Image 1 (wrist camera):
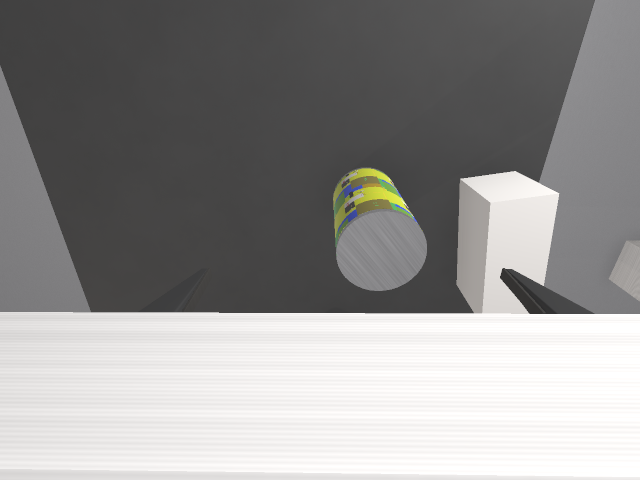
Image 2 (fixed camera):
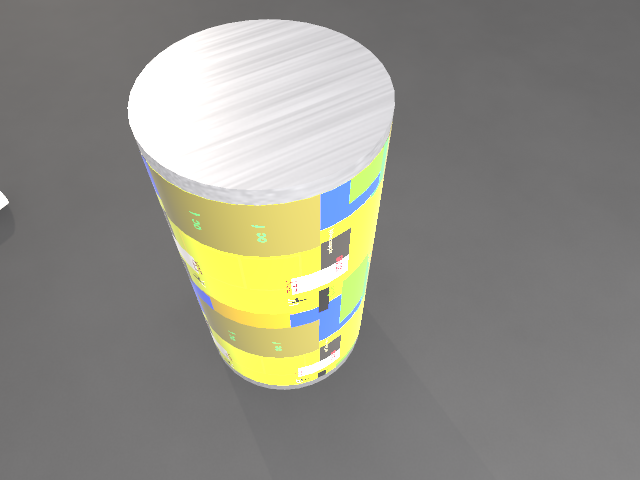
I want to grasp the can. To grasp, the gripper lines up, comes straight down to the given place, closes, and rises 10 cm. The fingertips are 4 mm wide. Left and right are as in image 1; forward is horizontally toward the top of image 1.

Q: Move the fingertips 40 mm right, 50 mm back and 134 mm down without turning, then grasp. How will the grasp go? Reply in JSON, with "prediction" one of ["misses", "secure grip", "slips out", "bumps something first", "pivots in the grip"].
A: {"prediction": "secure grip"}

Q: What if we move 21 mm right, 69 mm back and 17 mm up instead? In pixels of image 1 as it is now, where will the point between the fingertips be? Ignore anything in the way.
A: [401, 443]

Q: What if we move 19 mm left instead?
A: [300, 272]

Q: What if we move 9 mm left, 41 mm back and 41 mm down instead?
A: [327, 298]

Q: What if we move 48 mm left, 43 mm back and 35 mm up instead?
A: [207, 442]

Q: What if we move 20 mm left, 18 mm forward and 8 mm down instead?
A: [297, 217]

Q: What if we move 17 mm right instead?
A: [403, 273]

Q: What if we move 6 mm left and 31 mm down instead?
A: [334, 234]

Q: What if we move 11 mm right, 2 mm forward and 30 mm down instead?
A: [374, 231]
